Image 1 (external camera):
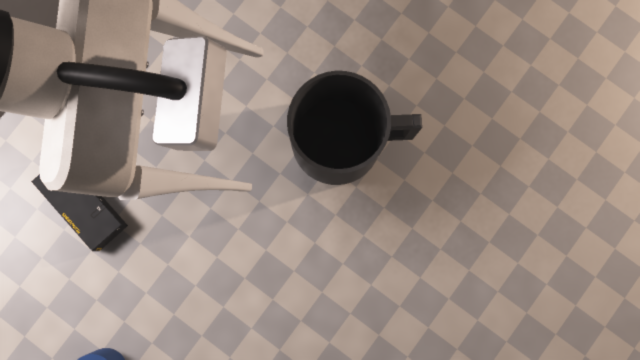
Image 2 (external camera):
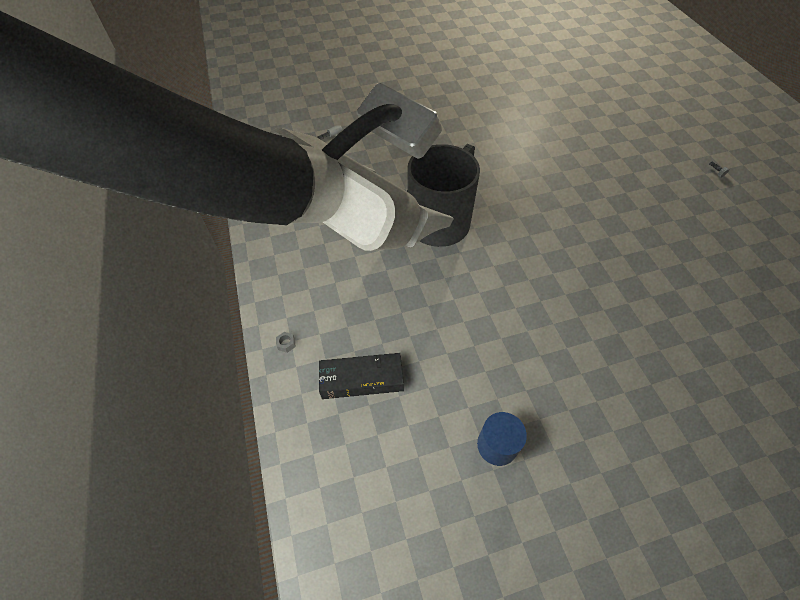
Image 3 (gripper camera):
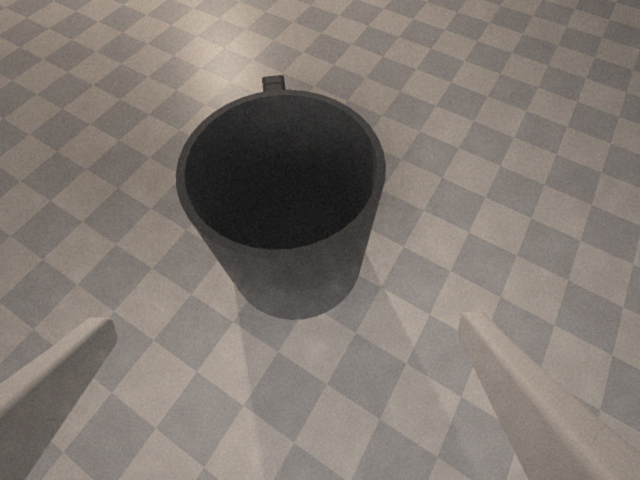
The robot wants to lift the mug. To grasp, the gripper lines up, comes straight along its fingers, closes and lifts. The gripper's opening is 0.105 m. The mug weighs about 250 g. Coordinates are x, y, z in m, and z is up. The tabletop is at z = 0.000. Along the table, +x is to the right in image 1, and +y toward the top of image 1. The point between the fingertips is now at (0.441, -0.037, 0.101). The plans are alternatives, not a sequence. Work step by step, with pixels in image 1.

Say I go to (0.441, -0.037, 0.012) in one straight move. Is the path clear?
Path of the gripper's tip: (254, 119) to (263, 138)
Height above the table: 0.101 m to 0.012 m
Nothing is in the way.
Answer: Yes

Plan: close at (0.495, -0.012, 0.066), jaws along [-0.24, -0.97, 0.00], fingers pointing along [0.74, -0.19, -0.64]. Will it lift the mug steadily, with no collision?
Open fingertips: (306, 157) and (335, 41)
Their height above the table: 0.066 m
Way in: a finger hits the mug at (297, 153).
Answer: No.
